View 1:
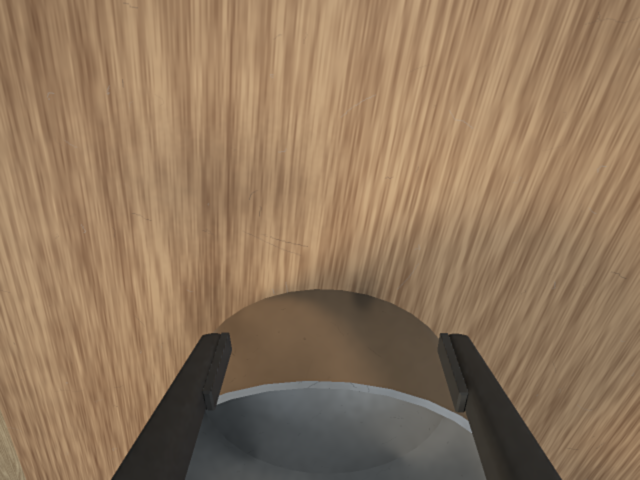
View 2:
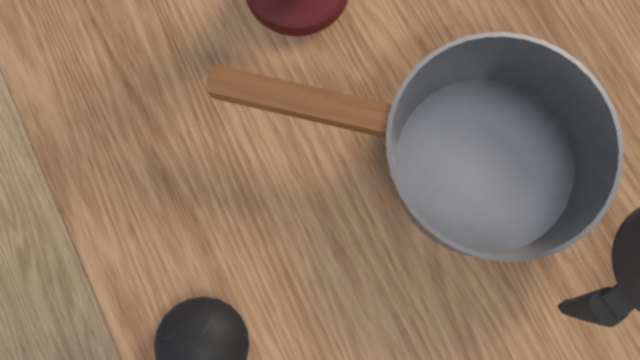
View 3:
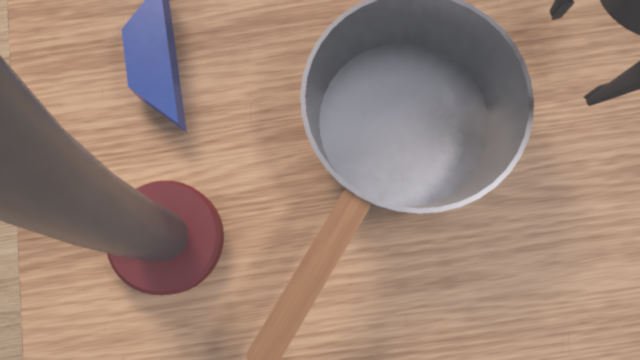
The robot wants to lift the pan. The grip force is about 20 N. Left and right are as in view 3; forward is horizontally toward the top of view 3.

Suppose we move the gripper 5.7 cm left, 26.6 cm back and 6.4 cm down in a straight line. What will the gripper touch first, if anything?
The pan
